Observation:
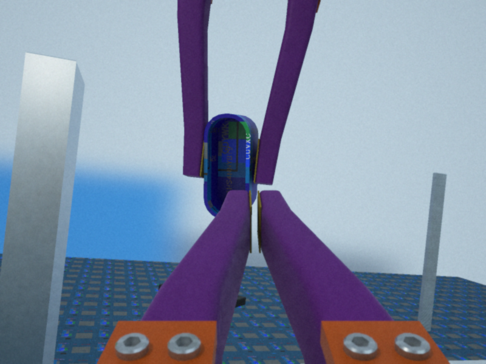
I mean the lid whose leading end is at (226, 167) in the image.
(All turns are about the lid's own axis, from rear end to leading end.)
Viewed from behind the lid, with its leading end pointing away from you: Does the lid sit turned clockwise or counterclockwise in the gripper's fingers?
clockwise
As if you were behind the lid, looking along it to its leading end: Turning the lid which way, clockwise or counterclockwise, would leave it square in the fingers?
counterclockwise
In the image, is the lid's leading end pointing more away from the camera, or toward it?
toward
